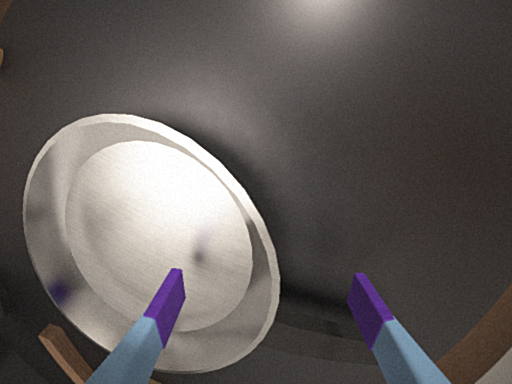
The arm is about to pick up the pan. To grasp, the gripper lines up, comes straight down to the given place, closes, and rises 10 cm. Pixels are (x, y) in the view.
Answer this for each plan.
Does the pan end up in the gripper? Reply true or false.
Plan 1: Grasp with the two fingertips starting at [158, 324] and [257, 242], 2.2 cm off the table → false
